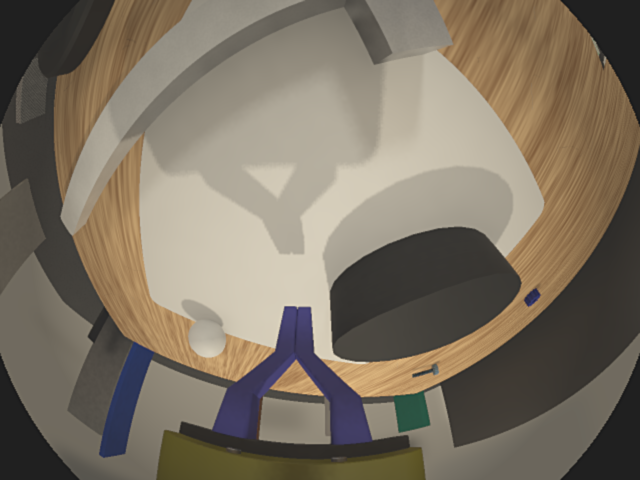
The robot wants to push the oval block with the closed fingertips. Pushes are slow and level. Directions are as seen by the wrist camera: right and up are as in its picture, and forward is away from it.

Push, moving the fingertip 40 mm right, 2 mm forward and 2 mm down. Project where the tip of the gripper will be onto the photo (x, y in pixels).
(368, 313)

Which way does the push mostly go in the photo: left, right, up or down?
right

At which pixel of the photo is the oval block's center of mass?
(426, 300)

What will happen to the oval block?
It slides along with almost no turn.
